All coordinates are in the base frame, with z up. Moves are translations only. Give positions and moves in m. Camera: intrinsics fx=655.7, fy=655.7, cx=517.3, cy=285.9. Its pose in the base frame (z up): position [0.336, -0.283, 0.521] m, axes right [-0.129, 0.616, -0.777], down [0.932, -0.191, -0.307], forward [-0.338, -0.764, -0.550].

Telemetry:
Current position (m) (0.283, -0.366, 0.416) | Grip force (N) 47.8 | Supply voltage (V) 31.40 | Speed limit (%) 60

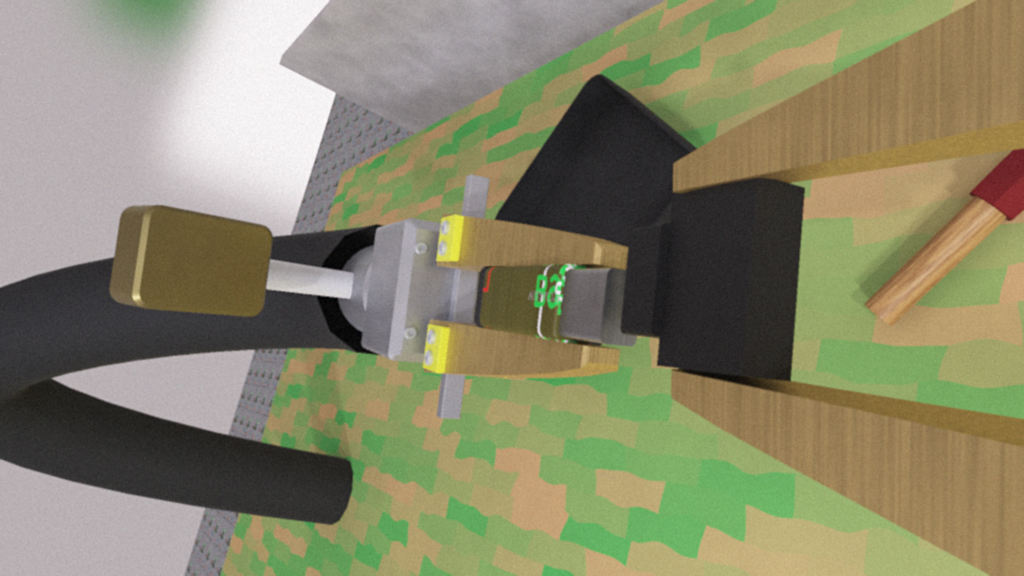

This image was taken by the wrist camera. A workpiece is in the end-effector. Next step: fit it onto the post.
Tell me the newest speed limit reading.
60%
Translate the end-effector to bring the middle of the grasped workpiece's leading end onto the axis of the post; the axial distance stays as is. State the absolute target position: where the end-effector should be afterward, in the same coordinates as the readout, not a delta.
(0.288, -0.367, 0.415)
